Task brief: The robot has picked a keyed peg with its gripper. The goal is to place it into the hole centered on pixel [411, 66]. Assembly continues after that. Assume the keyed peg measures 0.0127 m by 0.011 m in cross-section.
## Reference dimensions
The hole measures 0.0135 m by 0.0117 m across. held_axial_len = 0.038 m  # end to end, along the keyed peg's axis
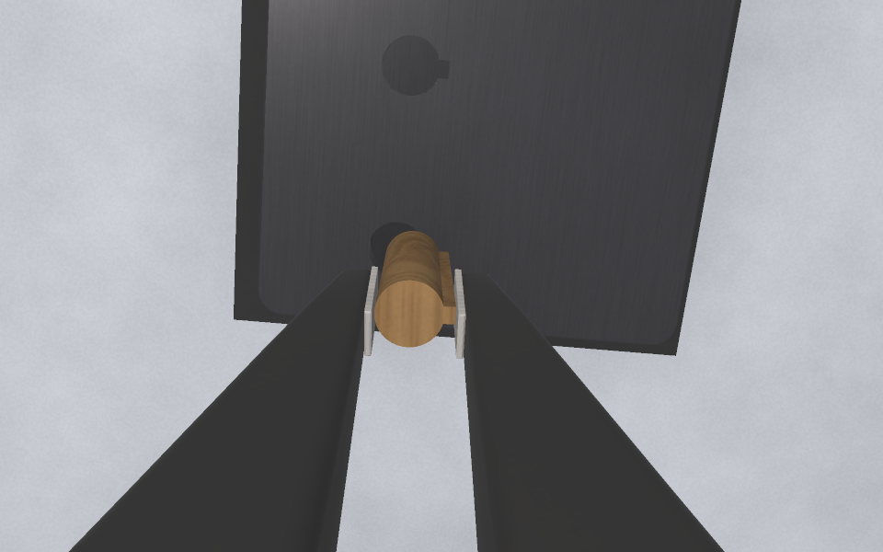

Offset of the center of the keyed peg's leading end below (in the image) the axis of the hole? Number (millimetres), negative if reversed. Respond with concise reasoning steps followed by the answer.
Tip at (412, 257), hole at (411, 66)
Gap along the axis ≈ 4.7 mm
Pushed straight in, it lands at (412, 252)
Its miss has a component of 185.7 px toward the bottom of the picture
Scale that way ≈ 4.94 px/mm
Offset = 185.7 / 4.94 = 37.6 mm
So: +37.6
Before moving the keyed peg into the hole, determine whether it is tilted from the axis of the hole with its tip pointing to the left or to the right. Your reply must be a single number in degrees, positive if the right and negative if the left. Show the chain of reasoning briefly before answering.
Tip at (412, 257)
30 mm back along its center line: (410, 299)
If it were straight, that would be at (410, 299)
The difference has a component of 0.0 px to the right
At about 6.03 px/mm, that's 0.0 / 6.03 = 0.0 mm
Its back end leans asin(0.0 / 30) = 0° that way
So: 0
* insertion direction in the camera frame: [-0.02, -0.26, 0.97]
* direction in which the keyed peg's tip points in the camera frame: [-0.02, -0.26, 0.97]
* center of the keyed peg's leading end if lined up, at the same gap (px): (410, 66)
